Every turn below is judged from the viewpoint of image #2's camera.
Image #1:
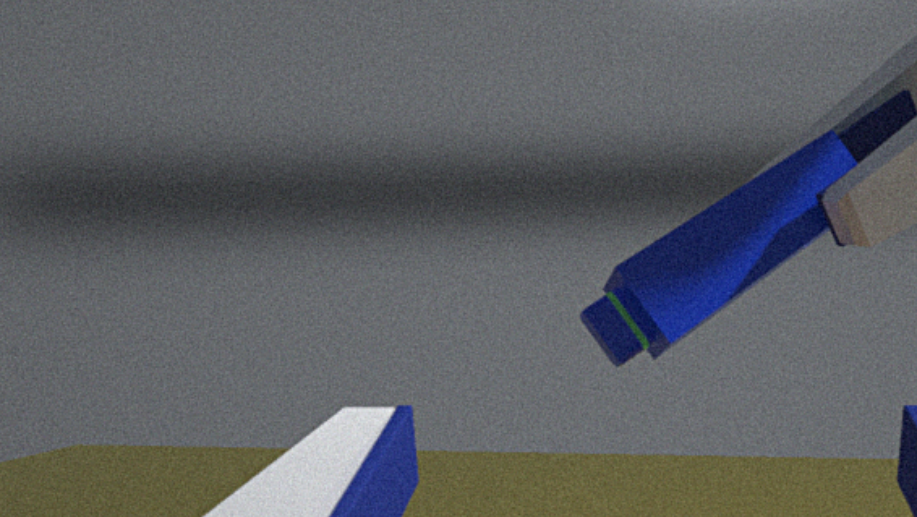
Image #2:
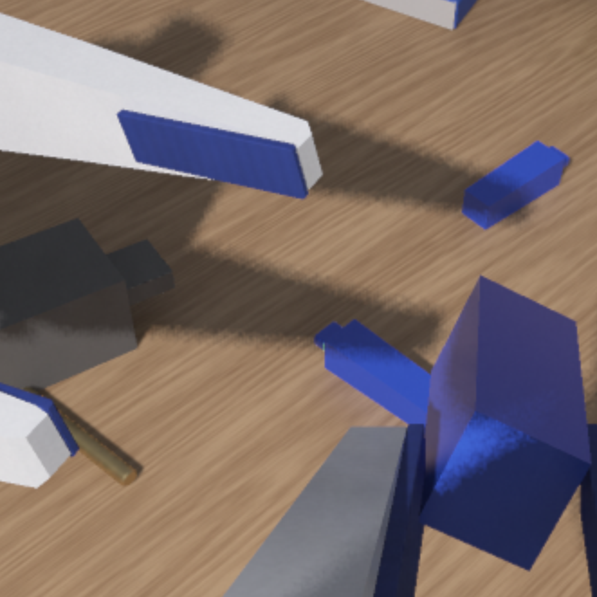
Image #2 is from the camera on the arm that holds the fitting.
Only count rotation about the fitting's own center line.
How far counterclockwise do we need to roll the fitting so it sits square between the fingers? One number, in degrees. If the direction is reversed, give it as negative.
27

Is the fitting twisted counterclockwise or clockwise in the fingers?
clockwise

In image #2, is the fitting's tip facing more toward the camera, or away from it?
away
